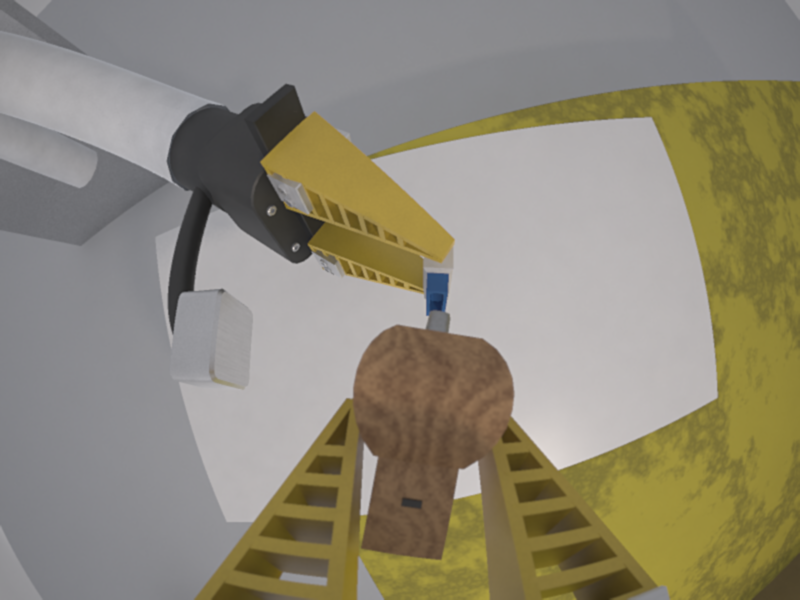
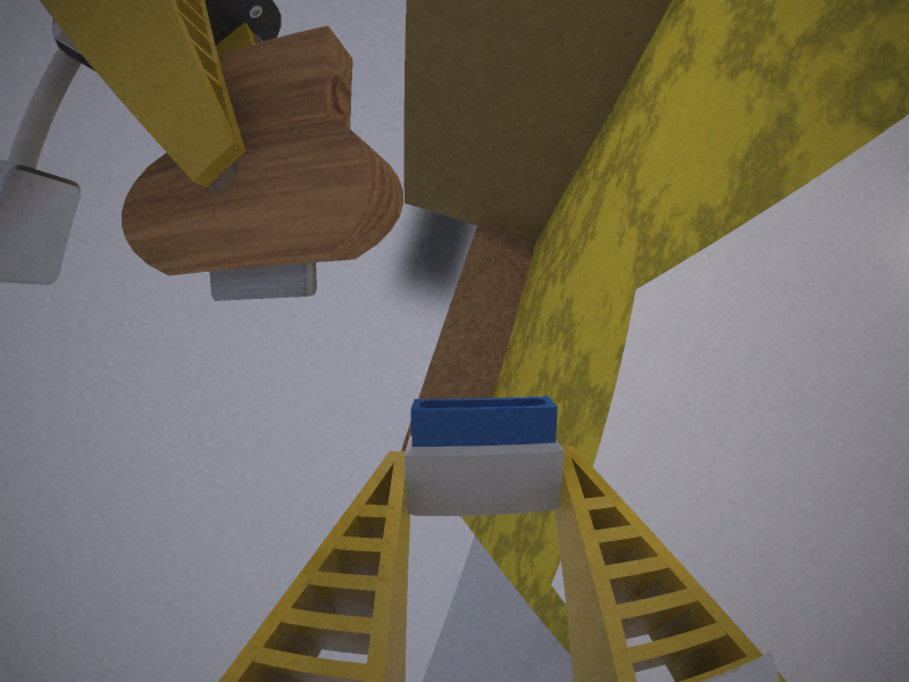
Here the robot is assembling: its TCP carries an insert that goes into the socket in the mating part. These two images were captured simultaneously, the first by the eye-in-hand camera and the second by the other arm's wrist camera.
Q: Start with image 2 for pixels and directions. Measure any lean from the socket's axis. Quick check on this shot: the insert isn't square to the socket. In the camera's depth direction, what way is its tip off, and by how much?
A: Away from the camera, 5.2°
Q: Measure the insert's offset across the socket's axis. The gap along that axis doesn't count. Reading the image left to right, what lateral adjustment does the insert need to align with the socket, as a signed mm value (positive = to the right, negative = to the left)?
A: +45.5 mm
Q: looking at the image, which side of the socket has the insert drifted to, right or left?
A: left
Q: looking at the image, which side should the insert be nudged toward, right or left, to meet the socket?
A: right
